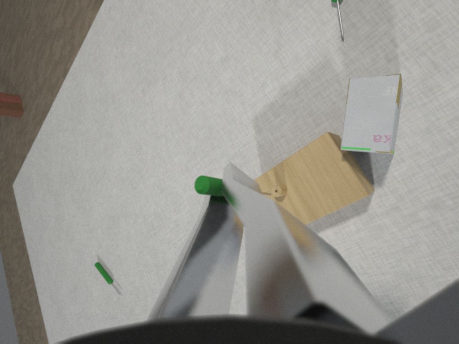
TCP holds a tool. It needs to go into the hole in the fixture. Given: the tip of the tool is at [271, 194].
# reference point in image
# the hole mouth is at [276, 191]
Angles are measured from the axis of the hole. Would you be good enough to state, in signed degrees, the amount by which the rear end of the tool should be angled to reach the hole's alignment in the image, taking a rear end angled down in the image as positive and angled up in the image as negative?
+8.5°

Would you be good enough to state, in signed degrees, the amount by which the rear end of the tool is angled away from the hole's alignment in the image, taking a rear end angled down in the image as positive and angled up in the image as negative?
-8.5°

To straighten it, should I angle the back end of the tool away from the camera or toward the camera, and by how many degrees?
Away from the camera, 6.8 degrees

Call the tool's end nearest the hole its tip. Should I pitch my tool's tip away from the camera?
No.

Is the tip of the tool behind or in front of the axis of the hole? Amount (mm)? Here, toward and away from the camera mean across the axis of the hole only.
in front, 0.5 mm

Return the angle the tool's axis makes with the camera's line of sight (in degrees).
22.0°

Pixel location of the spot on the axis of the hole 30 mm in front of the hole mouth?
[257, 195]

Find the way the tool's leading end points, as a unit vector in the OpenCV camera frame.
[0.52, 0.13, 0.84]

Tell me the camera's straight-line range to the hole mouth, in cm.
20.3 cm

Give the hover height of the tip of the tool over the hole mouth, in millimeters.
9.9 mm

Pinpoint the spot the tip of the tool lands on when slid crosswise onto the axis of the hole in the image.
[270, 192]

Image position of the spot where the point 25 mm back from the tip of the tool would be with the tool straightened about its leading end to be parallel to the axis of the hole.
[255, 198]

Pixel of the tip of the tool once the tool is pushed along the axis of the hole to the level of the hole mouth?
[277, 193]

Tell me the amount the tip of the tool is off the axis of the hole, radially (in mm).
1.7 mm
